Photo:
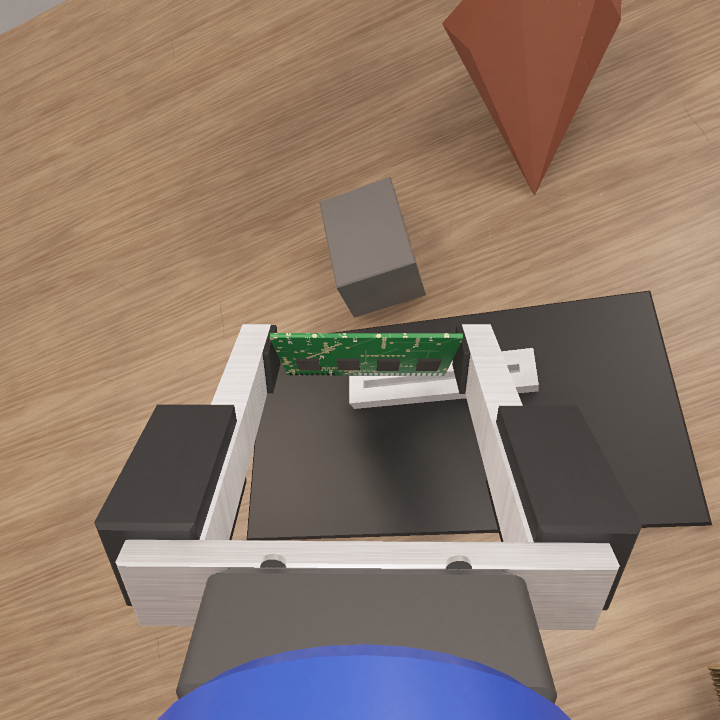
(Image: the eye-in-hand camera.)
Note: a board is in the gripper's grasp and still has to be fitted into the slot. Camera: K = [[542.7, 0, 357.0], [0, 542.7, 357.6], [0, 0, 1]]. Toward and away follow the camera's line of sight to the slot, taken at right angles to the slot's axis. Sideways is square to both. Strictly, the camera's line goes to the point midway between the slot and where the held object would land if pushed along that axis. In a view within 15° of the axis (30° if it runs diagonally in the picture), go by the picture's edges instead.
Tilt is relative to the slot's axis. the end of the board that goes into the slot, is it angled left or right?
left
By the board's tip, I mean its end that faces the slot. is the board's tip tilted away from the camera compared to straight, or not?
yes
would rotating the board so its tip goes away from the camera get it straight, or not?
no
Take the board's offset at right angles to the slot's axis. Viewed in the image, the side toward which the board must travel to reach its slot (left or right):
Right
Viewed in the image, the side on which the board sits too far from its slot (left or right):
Left
